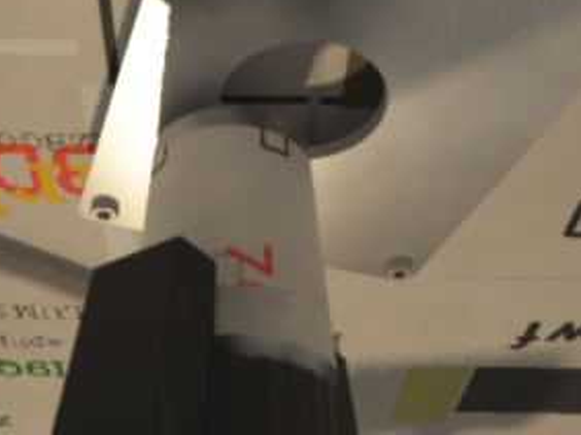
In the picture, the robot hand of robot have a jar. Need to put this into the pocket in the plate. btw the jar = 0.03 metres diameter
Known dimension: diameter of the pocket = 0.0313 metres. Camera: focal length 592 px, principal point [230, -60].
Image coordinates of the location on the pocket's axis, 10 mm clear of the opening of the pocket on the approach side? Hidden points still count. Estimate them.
[308, 149]
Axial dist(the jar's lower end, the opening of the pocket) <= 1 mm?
Yes
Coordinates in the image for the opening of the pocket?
[303, 105]
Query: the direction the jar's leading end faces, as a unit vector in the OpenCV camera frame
[0.00, -0.56, 0.83]
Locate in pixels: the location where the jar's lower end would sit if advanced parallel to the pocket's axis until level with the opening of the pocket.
[231, 146]
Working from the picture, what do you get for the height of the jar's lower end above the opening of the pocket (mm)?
1
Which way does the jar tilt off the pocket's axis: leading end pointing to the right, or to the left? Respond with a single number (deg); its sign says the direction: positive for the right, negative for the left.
0
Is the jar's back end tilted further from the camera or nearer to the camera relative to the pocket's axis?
Further
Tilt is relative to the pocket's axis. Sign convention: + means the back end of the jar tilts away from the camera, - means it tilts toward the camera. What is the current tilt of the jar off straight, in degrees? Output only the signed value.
+2
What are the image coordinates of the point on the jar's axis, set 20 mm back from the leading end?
[231, 252]
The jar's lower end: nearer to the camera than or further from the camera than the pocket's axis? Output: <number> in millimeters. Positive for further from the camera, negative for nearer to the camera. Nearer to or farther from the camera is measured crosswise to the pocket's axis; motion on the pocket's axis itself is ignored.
11
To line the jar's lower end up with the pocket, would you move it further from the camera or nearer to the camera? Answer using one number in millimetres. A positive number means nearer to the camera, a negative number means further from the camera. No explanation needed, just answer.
11
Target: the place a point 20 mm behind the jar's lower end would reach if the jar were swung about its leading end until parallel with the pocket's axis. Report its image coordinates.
[229, 249]
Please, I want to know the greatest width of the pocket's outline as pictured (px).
169
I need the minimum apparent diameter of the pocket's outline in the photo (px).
118
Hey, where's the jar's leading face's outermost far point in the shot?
[235, 188]
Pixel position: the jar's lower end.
[231, 149]
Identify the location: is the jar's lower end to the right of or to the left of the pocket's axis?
Left
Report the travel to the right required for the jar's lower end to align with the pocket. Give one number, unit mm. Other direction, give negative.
14
